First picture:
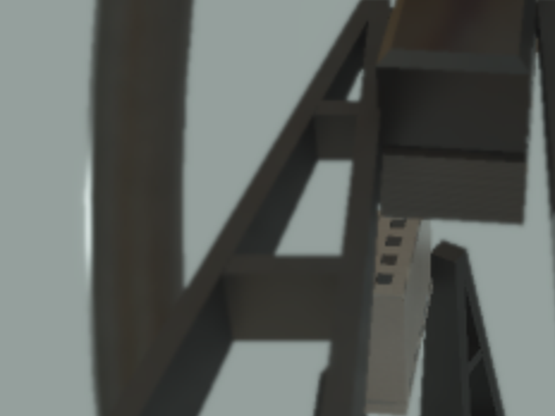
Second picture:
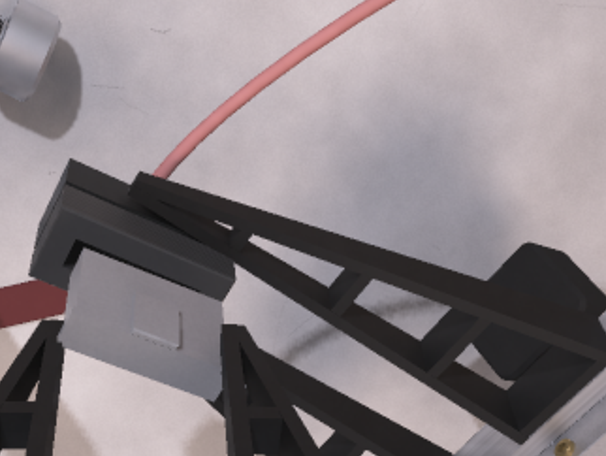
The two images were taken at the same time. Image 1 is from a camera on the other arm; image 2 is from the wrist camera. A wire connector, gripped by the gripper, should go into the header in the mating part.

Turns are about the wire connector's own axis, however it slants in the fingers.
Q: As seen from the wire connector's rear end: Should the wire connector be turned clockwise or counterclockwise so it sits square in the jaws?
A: Counterclockwise
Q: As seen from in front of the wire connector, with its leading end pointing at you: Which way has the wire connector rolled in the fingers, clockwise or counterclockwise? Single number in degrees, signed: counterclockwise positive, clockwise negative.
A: 23
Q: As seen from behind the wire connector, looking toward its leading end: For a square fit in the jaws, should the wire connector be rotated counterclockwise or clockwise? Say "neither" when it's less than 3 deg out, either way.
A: Counterclockwise
